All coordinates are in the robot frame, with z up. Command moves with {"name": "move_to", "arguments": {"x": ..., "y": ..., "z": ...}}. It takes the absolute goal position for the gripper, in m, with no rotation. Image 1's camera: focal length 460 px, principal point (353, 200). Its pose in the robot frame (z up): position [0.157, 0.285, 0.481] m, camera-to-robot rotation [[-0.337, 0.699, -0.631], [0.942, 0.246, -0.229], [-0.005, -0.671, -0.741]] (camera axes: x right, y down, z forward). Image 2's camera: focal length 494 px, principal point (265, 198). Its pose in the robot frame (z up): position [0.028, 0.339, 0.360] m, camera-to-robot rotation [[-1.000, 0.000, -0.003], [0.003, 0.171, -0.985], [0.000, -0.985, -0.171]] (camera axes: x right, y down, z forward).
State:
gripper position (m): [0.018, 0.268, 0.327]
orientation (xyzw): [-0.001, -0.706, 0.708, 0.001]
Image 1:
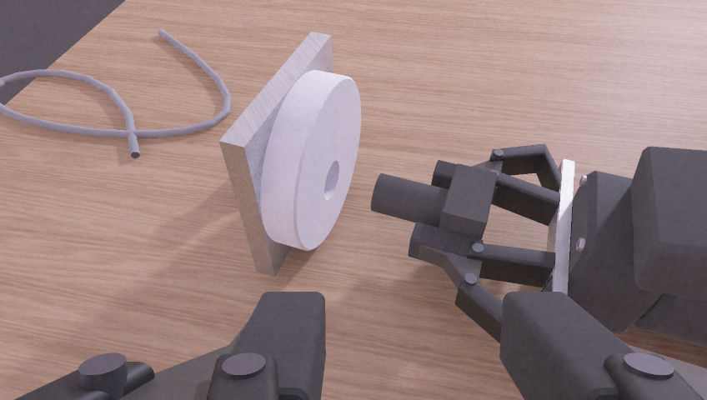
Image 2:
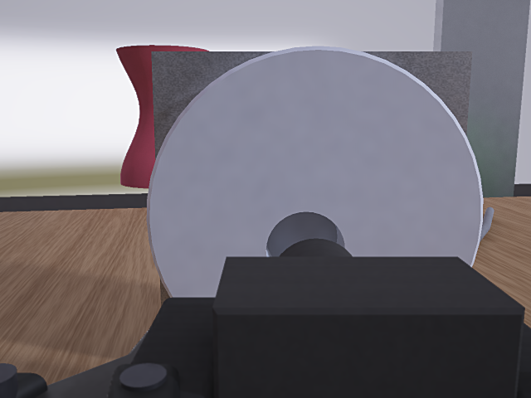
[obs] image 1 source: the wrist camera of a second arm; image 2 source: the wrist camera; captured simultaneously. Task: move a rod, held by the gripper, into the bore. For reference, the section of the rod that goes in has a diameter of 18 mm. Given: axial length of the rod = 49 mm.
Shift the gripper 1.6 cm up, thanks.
{"name": "move_to", "arguments": {"x": 0.018, "y": 0.268, "z": 0.343}}
